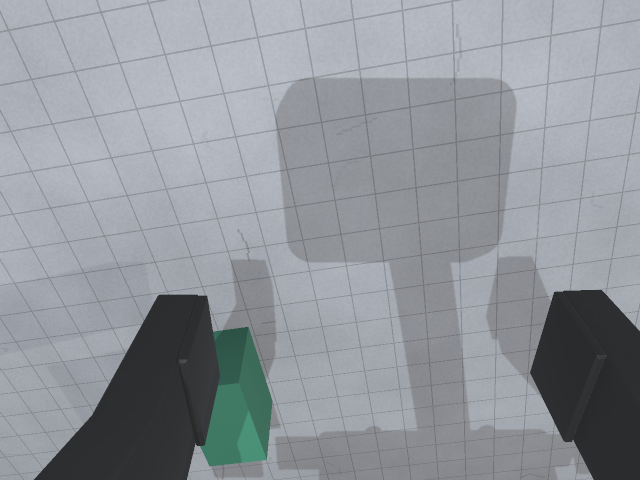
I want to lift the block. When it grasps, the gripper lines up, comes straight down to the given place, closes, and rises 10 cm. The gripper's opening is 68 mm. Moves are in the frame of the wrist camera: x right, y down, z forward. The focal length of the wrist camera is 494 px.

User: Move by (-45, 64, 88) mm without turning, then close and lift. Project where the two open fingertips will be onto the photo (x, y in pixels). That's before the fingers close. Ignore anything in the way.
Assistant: (147, 456) and (323, 455)

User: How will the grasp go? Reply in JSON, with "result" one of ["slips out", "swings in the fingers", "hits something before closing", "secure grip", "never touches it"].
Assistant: {"result": "never touches it"}

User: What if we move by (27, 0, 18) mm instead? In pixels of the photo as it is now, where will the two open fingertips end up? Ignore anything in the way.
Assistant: (340, 322) and (618, 319)

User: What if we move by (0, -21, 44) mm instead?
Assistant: (246, 238) and (474, 236)

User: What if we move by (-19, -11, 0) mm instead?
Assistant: (124, 284) and (451, 281)
